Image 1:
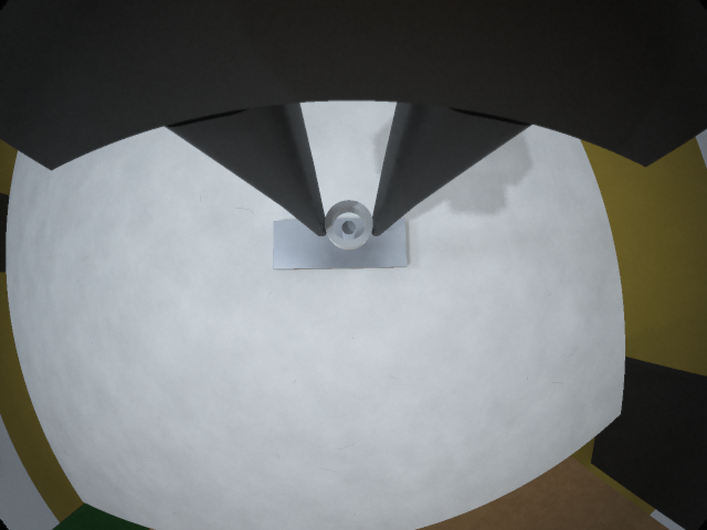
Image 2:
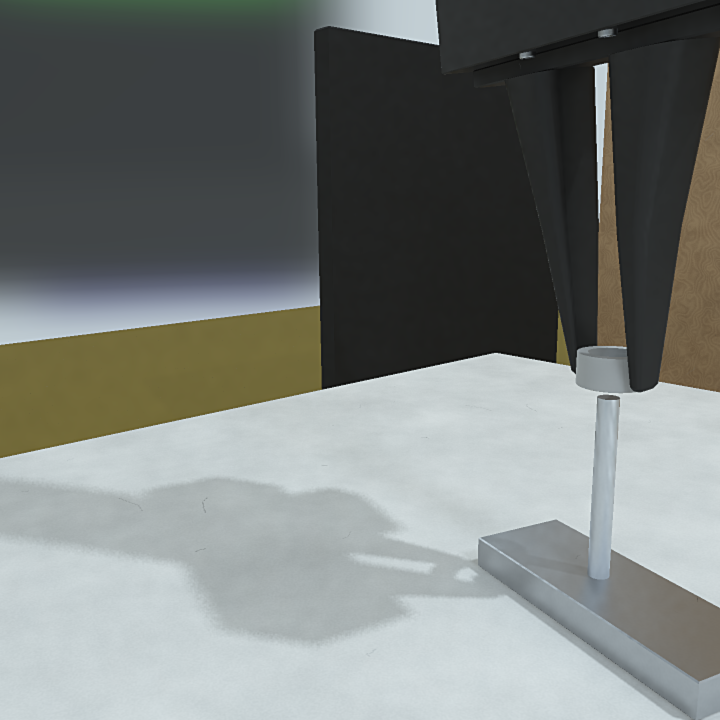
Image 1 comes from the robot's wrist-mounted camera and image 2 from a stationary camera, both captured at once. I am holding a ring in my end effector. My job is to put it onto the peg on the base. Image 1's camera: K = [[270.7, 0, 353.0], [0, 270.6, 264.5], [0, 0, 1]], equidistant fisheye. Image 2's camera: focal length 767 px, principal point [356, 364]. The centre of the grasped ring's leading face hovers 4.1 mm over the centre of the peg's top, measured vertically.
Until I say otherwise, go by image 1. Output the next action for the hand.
It's lined up and straight, so slide it straight on.
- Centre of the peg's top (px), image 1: [348, 227]
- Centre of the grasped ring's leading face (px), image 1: [348, 227]
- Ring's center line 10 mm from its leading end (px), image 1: [348, 223]
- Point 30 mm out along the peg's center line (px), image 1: [348, 213]
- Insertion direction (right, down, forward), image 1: [-0.02, 0.05, 1.00]
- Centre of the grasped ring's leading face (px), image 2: [611, 385]
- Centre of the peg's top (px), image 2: [608, 397]
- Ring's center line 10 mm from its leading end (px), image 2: [613, 355]
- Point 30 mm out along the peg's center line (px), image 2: [614, 306]
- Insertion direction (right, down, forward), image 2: [0.01, 0.98, 0.21]
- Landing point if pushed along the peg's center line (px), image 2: [610, 397]
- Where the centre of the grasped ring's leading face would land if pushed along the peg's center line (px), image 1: [348, 229]

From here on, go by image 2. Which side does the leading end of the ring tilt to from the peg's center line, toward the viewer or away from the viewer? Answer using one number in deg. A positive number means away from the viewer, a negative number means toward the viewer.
0.0
